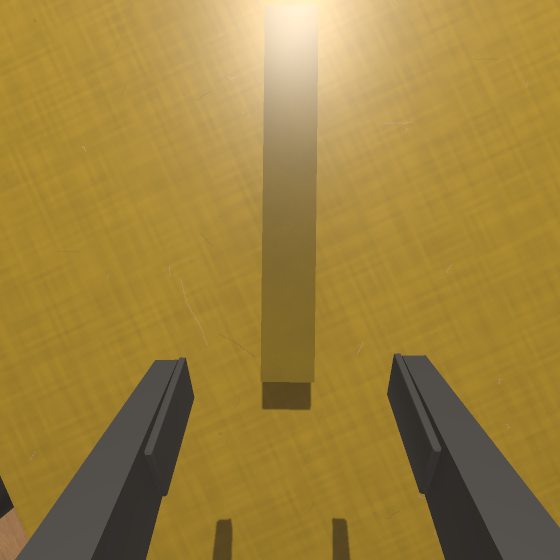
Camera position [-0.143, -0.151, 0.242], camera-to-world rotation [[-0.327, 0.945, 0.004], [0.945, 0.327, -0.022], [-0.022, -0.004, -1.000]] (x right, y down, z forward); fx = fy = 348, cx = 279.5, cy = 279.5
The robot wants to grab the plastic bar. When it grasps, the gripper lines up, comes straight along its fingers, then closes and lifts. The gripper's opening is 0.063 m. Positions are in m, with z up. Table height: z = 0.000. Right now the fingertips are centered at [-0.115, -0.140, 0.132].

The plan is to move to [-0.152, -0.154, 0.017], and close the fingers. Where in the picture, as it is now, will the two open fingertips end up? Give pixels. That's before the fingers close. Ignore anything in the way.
[239, 266] and [336, 264]

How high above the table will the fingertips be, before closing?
0.017 m

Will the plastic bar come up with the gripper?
Yes
